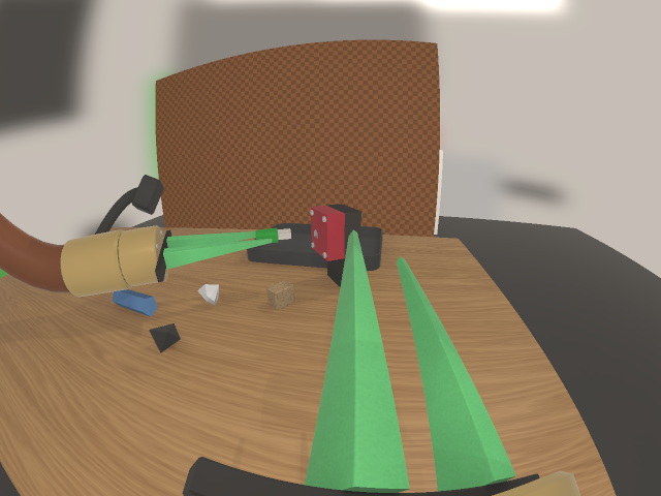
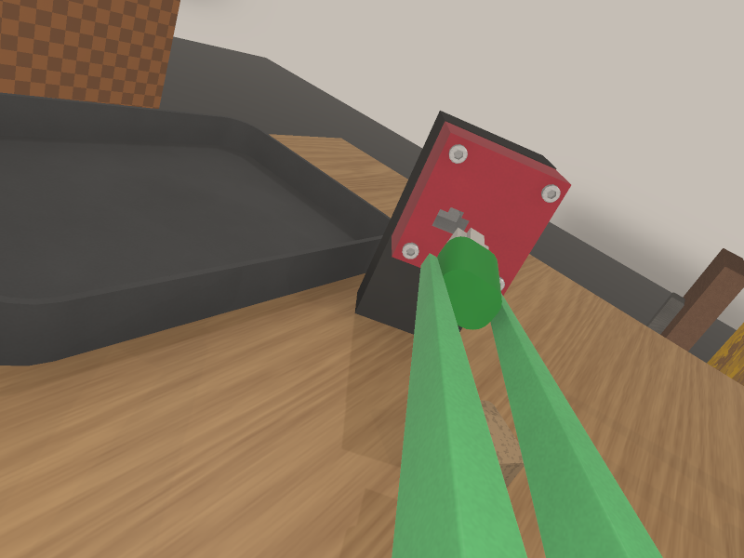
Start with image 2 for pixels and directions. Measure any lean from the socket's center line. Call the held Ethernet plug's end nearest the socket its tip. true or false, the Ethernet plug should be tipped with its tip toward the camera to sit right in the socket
true
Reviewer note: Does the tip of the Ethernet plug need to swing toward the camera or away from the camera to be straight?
The tip needs to swing 6° toward the camera.
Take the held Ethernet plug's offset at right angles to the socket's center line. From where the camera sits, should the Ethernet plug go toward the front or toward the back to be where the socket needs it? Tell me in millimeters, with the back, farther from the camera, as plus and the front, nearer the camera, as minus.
+3.8 mm
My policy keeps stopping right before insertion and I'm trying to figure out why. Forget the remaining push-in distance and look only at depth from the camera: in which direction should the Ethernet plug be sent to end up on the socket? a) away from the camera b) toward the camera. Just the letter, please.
a
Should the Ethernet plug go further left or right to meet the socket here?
left
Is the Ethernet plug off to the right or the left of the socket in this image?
The right
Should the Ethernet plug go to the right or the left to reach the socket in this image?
The left
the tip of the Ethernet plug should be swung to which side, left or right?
left
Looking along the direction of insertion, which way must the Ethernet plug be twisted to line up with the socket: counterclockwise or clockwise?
counterclockwise
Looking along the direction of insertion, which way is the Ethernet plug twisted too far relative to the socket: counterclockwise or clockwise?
clockwise
